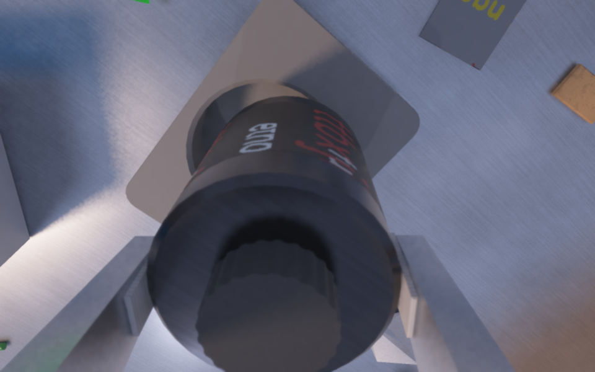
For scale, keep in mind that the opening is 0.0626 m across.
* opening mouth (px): x=264, y=157
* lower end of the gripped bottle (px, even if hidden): x=288, y=169
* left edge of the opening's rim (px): x=190, y=150
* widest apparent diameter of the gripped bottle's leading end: 139 px
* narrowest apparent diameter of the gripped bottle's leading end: 128 px
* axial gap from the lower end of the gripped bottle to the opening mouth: 15.2 mm
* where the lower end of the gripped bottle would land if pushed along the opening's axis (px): x=288, y=155
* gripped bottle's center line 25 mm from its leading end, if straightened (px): x=287, y=197
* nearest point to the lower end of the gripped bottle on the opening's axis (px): x=261, y=170
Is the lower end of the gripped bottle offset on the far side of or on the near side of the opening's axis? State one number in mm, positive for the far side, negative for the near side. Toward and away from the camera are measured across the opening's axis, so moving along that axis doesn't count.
-1.7
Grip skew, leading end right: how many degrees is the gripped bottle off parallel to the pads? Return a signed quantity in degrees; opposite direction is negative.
0
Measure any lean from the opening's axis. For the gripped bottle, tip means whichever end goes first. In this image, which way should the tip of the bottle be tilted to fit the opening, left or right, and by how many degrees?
Left, 2 degrees
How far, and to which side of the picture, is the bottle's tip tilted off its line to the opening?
2° to the right
